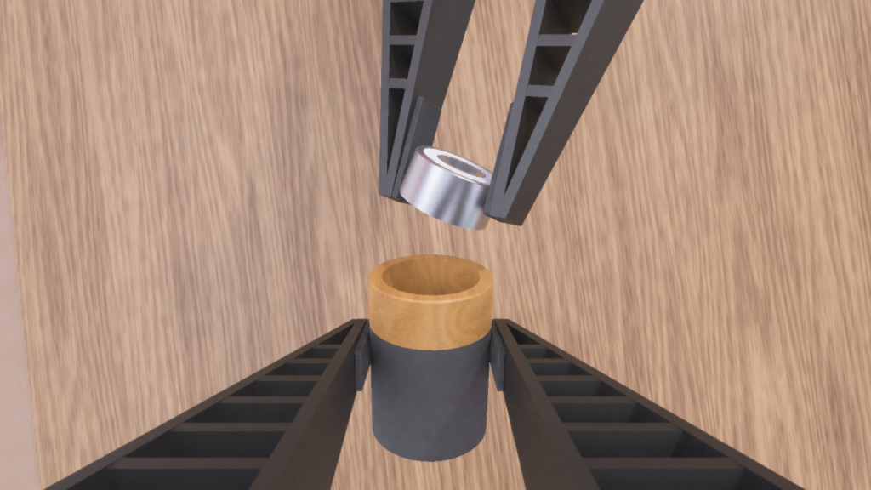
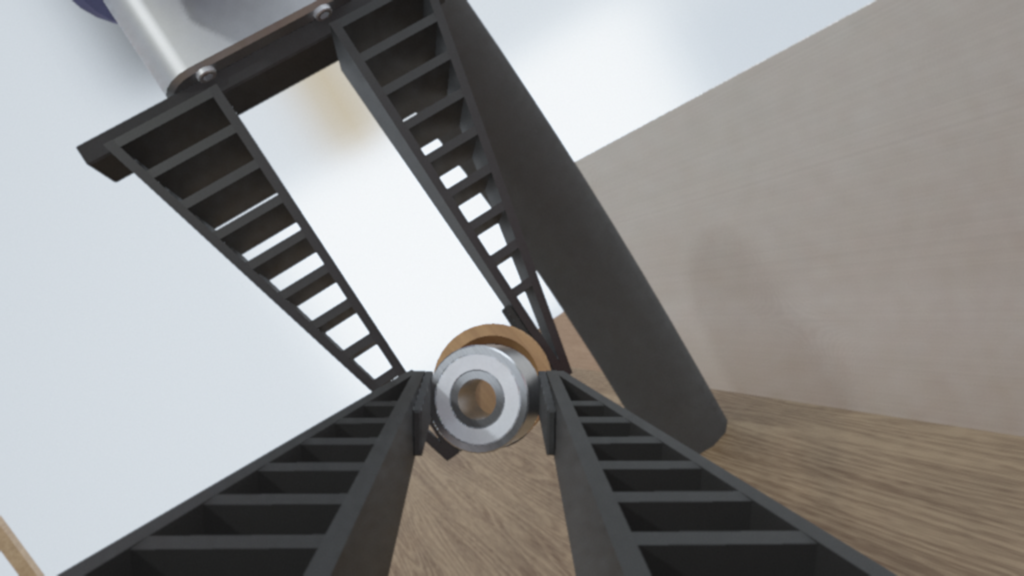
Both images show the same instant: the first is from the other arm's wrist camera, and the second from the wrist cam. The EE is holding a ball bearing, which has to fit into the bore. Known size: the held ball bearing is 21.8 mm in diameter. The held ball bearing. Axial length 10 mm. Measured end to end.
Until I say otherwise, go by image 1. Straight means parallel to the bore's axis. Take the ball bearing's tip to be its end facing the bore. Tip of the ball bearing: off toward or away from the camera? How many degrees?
Away, 2°
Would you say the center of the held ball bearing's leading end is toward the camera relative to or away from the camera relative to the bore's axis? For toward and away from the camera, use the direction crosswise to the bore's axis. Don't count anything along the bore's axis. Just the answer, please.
away
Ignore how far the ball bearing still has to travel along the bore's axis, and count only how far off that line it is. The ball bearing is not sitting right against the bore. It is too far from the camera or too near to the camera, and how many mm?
Too far from the camera, by 4.1 mm.
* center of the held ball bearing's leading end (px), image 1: x=443, y=206
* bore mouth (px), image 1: x=431, y=275
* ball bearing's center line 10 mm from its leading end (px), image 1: x=460, y=167
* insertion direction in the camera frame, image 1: [-0.01, 0.95, 0.32]
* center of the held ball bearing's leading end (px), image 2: x=493, y=394
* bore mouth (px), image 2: x=492, y=381
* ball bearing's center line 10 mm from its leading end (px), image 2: x=477, y=398
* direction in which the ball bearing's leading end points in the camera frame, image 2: [0.30, 0.08, 0.95]
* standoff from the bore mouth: 15.3 mm
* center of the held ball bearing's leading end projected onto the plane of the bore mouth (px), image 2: x=493, y=402
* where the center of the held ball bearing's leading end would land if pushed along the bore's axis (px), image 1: x=442, y=268
